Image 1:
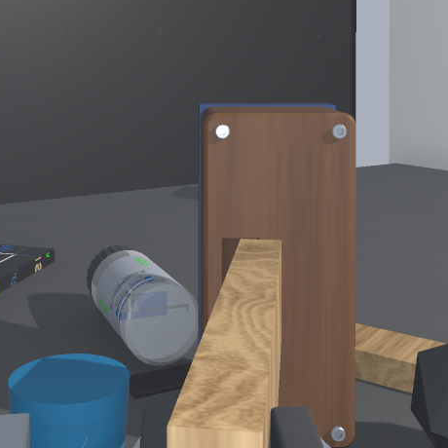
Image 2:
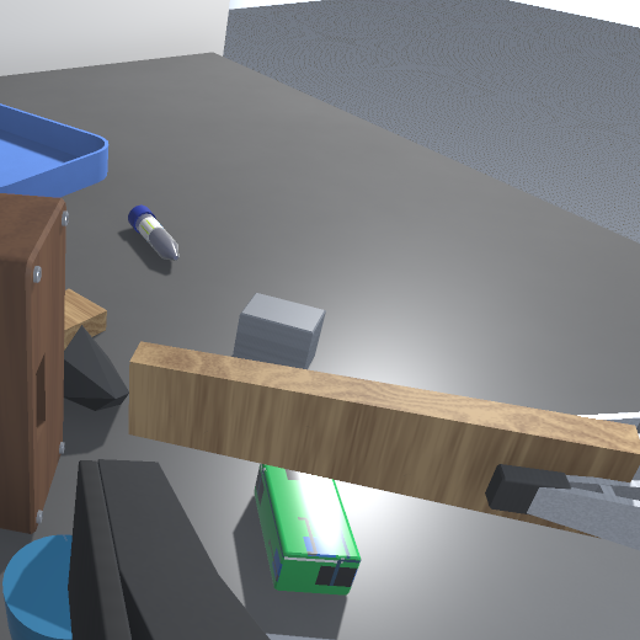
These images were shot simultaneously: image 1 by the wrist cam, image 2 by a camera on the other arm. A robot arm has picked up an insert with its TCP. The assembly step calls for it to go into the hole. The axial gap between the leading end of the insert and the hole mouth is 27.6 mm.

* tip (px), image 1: (260, 289)
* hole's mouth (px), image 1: (240, 282)
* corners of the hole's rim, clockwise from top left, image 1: (221, 238), (259, 238), (259, 327), (221, 327)
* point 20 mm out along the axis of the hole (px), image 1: (246, 304)
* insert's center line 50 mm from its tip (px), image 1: (249, 351)
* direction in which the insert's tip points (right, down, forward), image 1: [0.16, 0.03, 0.99]
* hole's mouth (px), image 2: (40, 398)
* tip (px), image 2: (134, 388)
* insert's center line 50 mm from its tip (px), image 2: (315, 423)
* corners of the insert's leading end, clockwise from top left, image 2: (140, 341), (138, 412), (128, 434), (129, 361)
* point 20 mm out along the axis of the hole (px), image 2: (106, 408)
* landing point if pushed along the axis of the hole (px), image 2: (43, 375)
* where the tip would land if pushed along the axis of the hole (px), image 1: (250, 261)
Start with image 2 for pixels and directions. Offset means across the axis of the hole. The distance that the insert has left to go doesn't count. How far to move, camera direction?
1 mm away from the camera.
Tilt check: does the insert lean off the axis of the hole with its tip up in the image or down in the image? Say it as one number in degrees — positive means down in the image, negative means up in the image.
-3
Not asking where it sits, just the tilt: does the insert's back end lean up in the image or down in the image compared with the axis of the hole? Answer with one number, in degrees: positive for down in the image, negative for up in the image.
3
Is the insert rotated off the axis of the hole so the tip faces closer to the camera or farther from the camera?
farther
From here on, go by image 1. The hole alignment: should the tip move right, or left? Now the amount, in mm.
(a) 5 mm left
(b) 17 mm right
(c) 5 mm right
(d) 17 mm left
a
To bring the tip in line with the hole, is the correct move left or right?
left
